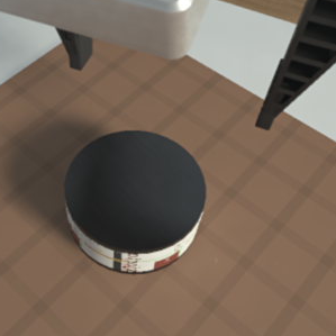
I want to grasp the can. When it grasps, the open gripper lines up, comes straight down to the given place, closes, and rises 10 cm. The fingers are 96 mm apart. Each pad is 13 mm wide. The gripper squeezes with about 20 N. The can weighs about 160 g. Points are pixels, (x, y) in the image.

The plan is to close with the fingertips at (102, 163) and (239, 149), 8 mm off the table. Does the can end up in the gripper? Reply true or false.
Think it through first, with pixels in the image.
Way in: a finger hits the can at (93, 150).
Answer: false
